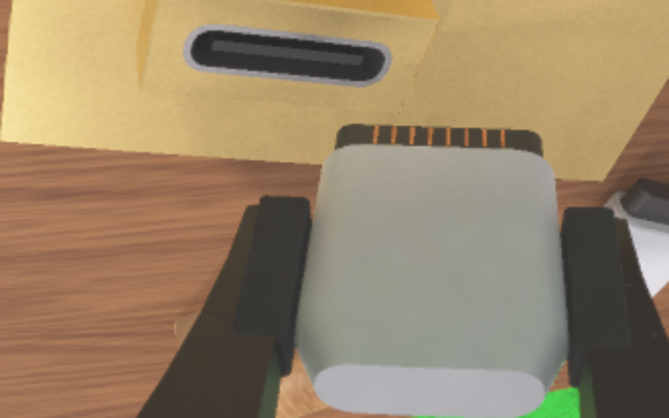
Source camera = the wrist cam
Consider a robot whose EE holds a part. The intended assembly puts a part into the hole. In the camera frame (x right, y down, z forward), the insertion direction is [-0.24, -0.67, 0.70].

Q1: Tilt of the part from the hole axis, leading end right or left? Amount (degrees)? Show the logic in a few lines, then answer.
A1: Leading end at (439, 142)
30 mm back along its center line: (432, 313)
If it were straight, that would be at (507, 318)
The difference has a component of 69.6 px left
At about 8.56 px/mm, that's 69.6 / 8.56 = 8.1 mm
Its back end leans asin(8.1 / 30) = 16° that way, so its leading end points right
Final answer: Right, 16°

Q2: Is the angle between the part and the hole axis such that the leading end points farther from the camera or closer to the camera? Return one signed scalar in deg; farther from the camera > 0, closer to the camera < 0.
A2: 8

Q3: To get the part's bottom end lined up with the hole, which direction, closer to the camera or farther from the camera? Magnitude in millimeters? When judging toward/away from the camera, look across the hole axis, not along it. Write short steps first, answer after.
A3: Leading end at (439, 142), hole at (290, 56)
Gap along the axis ≈ 16.9 mm
Pushed straight in, it lands at (408, 63)
Its miss has a component of 43.3 px farther from the camera
Scale that way ≈ 5.06 px/mm
Offset = 43.3 / 5.06 = 8.6 mm
Final answer: Closer, 8.6 mm

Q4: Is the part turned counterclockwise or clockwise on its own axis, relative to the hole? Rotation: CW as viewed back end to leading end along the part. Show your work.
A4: Across its leading end, its midline runs from (336, 138) to (541, 145)
Matched to the hole, that would run from (341, 113) to (532, 170)
So it's rolled about 19° counterclockwise
Final answer: Counterclockwise
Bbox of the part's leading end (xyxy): [336, 122, 543, 161]
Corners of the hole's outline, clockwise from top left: (196, 27), (389, 49), (375, 83), (187, 64)
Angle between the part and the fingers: 0°
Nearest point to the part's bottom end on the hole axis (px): (310, 138)
